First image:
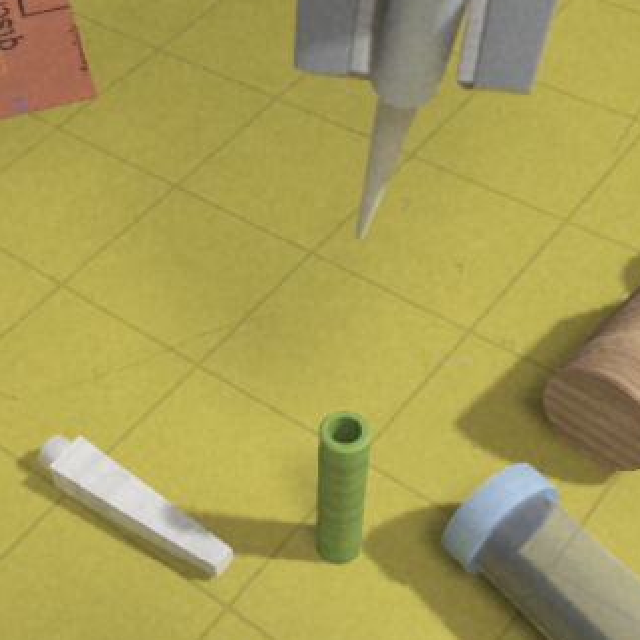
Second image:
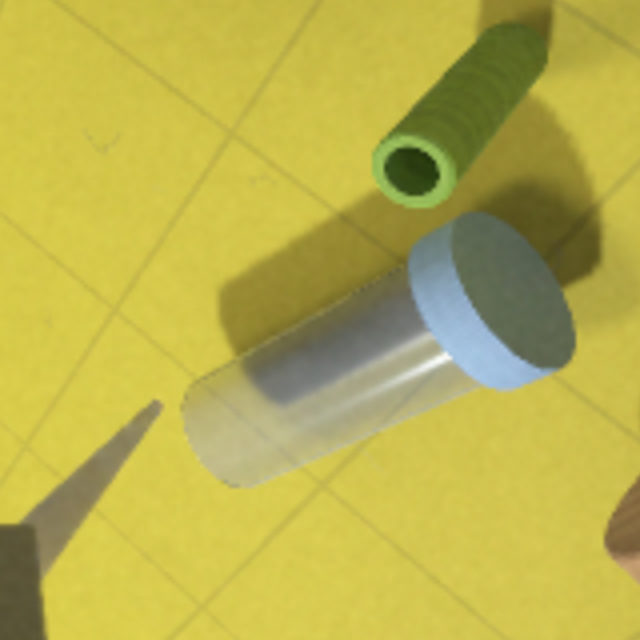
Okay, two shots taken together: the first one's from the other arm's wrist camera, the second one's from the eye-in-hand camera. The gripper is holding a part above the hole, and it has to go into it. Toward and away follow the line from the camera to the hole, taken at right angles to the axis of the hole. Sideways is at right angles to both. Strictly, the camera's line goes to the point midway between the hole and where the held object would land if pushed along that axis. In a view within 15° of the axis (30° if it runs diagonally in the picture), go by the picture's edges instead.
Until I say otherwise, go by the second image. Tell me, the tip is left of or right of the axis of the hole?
left
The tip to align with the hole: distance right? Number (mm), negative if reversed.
3.1
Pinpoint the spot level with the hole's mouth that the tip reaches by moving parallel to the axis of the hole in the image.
(373, 168)
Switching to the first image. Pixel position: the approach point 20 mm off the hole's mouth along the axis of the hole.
(349, 354)
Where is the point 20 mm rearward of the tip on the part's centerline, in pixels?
(392, 122)
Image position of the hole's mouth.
(344, 430)
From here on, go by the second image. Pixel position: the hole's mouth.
(411, 171)
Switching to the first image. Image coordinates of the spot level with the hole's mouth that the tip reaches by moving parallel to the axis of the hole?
(345, 449)
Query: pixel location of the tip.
(358, 236)
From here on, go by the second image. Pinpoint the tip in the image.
(158, 404)
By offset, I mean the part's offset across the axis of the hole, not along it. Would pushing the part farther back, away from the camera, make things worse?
Yes
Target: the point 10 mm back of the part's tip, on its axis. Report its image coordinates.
(84, 487)
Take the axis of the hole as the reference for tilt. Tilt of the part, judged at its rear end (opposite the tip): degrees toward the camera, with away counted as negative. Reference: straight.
-10.3°
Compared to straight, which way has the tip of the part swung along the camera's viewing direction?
Toward the camera
